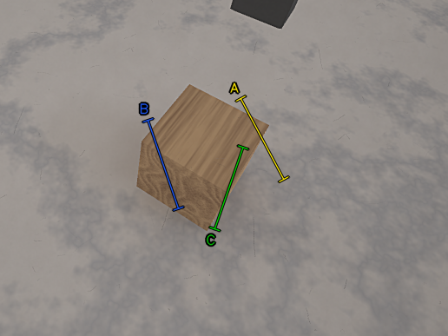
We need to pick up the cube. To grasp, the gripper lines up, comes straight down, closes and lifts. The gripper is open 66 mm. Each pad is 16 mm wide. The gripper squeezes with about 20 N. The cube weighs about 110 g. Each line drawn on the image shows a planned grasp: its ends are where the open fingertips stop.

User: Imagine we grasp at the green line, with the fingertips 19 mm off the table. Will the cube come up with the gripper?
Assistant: Yes
